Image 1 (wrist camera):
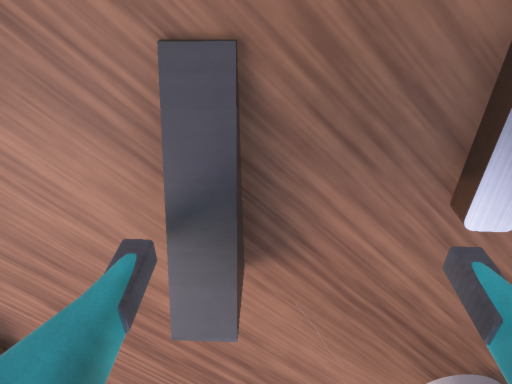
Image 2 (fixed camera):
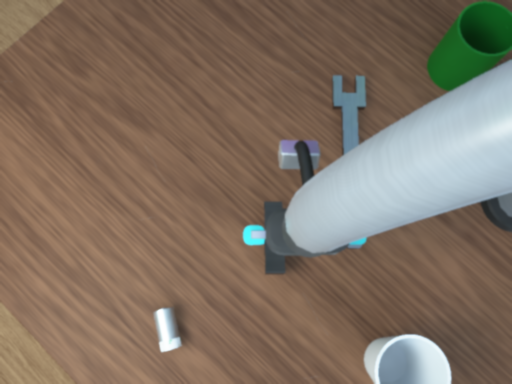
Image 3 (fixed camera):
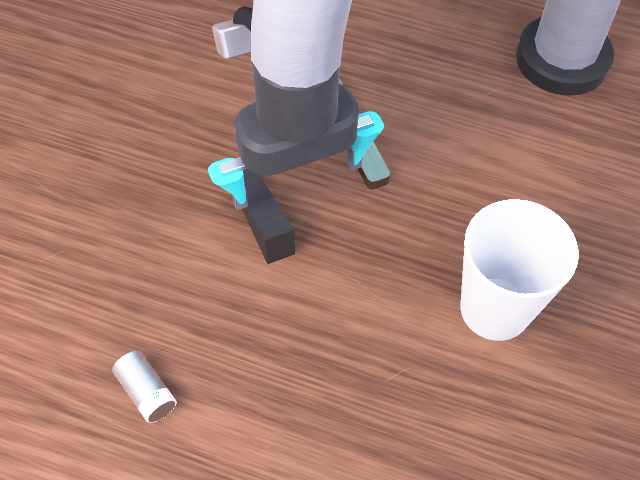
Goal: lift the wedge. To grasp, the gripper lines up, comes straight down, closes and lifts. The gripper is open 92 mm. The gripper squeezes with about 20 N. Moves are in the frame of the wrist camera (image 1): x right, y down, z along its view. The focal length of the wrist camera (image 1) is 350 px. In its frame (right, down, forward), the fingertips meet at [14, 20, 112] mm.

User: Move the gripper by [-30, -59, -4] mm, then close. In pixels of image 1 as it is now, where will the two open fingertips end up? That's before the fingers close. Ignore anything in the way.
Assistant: [55, 64] and [351, 66]

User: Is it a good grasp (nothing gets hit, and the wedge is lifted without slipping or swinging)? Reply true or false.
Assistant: false
